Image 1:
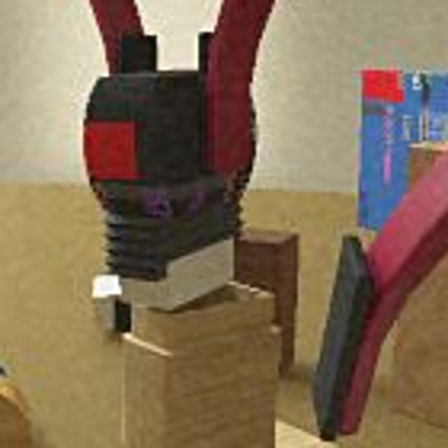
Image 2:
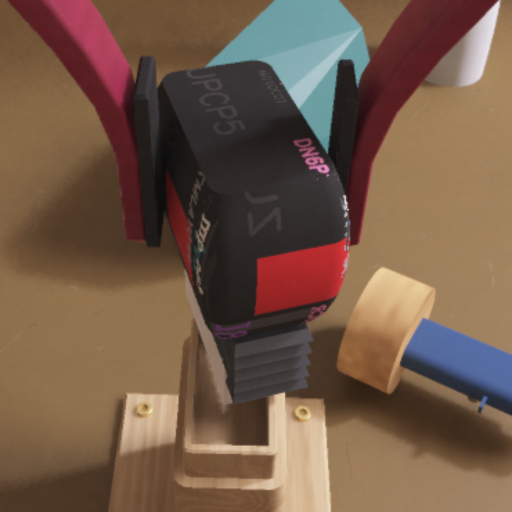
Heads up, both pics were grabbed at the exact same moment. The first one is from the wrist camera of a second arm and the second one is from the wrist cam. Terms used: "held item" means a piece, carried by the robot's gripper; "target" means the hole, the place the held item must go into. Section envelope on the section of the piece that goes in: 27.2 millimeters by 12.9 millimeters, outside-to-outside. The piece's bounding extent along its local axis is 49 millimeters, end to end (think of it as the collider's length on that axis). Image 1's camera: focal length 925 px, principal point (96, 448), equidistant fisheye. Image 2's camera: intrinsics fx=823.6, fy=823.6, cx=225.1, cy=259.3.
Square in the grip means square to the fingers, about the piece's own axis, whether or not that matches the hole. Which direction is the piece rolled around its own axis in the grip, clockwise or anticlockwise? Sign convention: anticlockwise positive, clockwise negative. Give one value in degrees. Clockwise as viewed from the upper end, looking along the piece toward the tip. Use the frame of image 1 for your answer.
18.0

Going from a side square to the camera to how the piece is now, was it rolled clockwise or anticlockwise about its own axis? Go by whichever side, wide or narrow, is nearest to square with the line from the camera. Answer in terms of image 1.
Clockwise

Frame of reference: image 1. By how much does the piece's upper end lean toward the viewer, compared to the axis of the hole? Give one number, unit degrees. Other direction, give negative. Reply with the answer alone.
1.4

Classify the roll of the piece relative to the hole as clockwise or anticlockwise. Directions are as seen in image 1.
Anticlockwise

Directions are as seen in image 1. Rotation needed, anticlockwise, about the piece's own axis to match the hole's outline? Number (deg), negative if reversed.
-18.0

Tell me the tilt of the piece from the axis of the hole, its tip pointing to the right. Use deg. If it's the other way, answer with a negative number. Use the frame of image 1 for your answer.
1.7

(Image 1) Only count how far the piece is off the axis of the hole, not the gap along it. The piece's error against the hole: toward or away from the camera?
Toward
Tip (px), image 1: (178, 291)
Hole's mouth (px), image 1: (203, 297)
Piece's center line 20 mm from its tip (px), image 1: (176, 203)
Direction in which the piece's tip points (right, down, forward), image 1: [0.05, 0.90, 0.43]
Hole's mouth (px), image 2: (231, 378)
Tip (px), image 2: (237, 342)
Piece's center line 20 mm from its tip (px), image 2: (239, 264)
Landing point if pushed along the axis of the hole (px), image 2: (237, 350)
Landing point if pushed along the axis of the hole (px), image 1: (178, 300)

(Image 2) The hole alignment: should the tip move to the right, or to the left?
Left

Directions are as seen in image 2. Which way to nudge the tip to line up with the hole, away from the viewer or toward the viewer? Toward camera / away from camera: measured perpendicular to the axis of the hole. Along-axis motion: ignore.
Toward

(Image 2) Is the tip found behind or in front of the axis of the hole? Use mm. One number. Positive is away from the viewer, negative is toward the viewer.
6.6
